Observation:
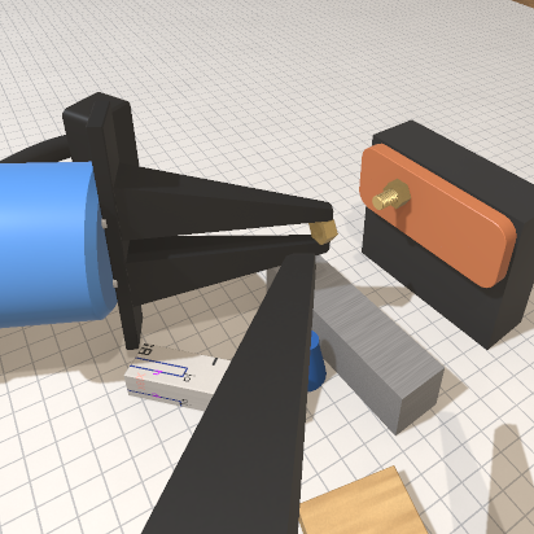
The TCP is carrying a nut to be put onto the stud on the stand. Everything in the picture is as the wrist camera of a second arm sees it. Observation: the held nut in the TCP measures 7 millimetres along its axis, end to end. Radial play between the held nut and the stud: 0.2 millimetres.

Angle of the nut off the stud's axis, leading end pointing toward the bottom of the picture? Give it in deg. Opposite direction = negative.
1

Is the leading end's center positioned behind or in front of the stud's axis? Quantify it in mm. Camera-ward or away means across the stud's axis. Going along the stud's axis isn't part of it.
0.5 mm behind
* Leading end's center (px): (328, 225)
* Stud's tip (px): (377, 203)
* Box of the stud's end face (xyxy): [372, 196, 382, 210]
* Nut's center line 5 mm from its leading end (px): (320, 229)
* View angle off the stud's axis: 53 degrees
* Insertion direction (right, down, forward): [0.74, -0.32, 0.59]
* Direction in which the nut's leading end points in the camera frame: [0.75, -0.30, 0.59]
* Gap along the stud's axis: 31.6 mm
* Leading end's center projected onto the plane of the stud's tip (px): (376, 202)
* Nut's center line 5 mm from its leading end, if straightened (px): (320, 229)
